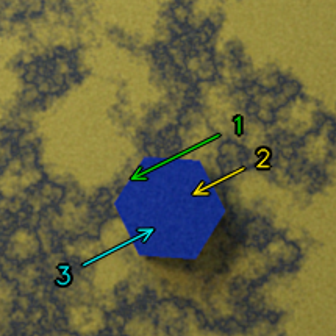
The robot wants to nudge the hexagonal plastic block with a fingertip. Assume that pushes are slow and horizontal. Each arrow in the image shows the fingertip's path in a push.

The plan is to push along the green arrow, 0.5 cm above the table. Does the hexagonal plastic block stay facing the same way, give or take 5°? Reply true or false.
false

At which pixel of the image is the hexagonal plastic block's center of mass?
(168, 207)

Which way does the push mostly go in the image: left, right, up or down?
left

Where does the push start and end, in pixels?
From (219, 135) to (132, 178)
